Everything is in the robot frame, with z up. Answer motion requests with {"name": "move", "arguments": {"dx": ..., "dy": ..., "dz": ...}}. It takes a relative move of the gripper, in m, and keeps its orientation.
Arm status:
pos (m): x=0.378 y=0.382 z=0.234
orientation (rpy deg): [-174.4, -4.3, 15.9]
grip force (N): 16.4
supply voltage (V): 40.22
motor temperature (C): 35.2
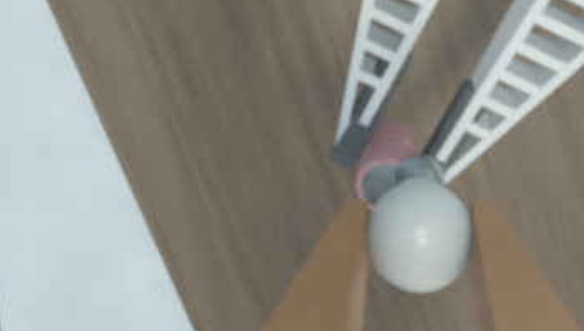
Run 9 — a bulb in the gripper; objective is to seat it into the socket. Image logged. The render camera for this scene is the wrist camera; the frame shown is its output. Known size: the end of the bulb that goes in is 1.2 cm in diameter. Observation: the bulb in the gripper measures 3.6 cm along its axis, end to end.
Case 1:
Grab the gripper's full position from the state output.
x=0.378 y=0.382 z=0.234
